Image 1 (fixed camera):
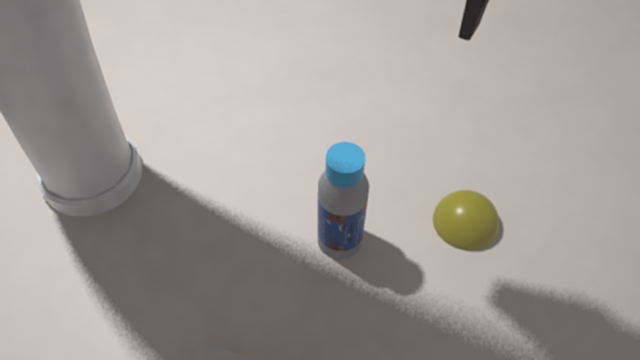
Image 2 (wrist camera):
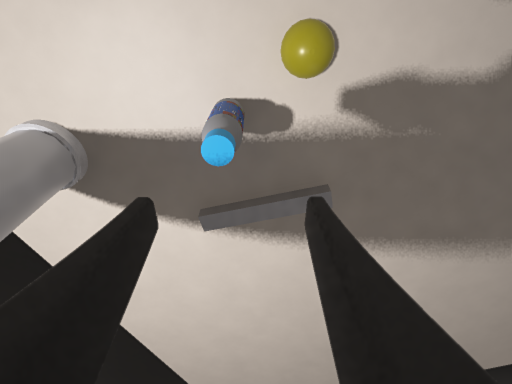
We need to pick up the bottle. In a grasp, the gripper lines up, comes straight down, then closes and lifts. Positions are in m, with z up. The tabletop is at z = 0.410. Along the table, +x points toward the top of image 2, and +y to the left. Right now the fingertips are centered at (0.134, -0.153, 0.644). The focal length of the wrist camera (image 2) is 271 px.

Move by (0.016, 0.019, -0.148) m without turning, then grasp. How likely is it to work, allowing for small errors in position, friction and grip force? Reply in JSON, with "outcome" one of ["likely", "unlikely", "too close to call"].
{"outcome": "unlikely"}

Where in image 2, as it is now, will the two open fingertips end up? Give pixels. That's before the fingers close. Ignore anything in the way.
(183, 99) and (257, 98)

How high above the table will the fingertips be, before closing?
0.086 m
